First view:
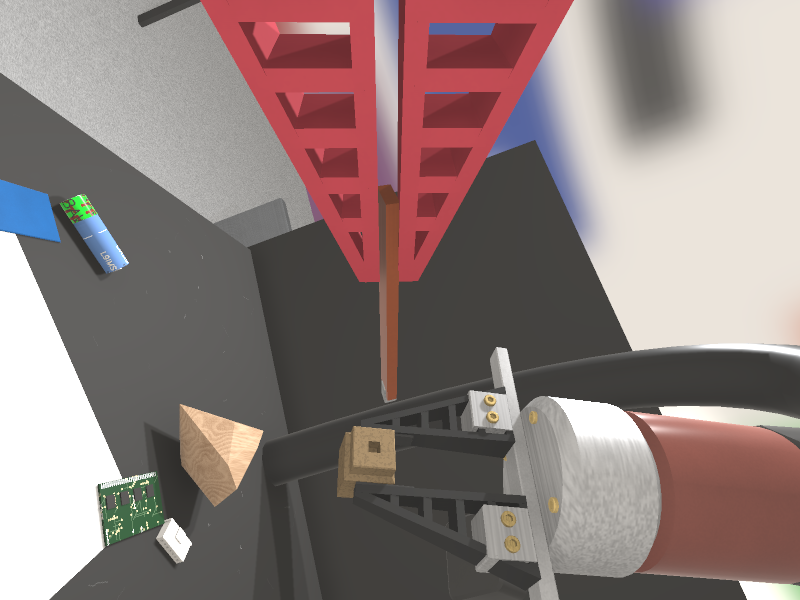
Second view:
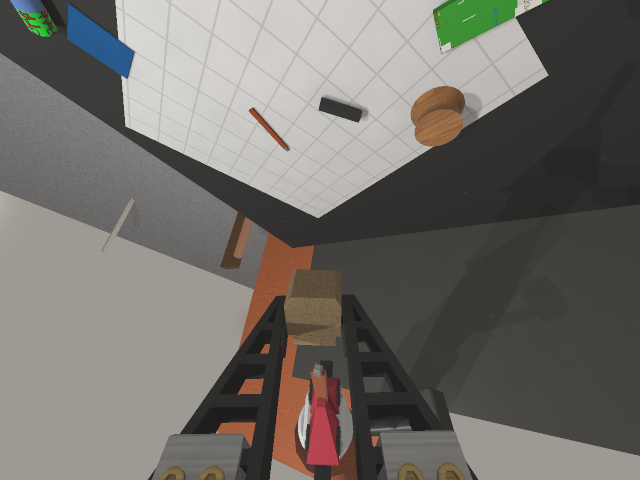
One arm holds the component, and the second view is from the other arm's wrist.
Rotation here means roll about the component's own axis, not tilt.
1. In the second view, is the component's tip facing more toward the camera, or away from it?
toward

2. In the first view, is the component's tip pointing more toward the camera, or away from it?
away

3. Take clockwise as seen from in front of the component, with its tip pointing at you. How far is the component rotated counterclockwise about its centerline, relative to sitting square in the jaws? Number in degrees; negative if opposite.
-14
